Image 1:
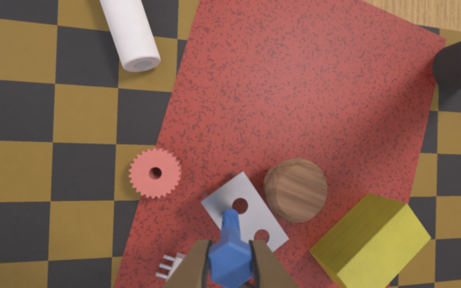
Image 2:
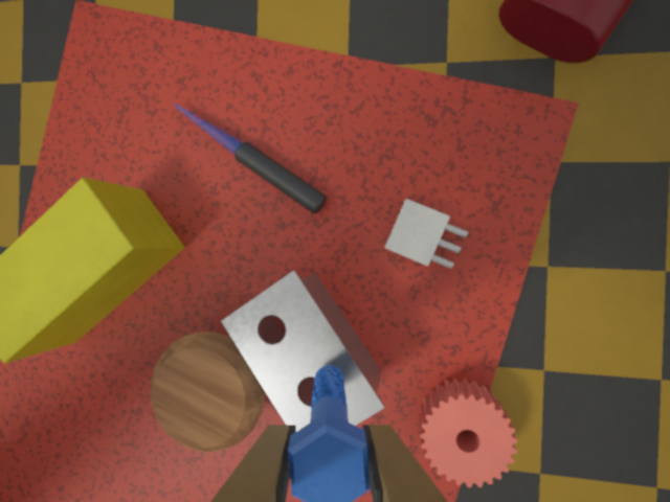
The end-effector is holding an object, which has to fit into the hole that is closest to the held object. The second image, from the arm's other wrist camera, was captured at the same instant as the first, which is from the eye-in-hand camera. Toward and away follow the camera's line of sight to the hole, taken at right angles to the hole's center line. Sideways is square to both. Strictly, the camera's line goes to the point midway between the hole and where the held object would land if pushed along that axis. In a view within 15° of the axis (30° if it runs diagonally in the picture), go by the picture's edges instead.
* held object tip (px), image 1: (230, 216)
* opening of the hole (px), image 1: (240, 206)
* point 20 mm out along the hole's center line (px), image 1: (246, 214)
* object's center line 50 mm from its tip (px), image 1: (230, 247)
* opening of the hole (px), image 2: (311, 391)
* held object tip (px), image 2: (329, 379)
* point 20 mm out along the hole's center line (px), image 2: (299, 411)
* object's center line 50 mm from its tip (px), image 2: (329, 435)
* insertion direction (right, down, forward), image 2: [0.18, -0.01, 0.98]
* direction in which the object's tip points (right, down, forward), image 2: [0.00, 0.00, 1.00]
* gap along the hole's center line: 3 mm
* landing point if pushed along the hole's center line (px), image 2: (330, 377)
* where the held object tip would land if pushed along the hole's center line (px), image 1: (229, 215)

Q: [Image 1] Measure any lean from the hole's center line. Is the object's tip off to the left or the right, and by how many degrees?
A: The right, 11°

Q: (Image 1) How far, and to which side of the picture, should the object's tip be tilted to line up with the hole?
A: 11° to the left

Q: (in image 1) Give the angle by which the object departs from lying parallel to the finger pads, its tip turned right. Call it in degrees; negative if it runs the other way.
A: 0

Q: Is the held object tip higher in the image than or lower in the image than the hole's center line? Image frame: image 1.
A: lower

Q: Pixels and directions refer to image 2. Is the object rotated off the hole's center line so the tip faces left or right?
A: left

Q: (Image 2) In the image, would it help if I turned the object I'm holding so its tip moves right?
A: Yes
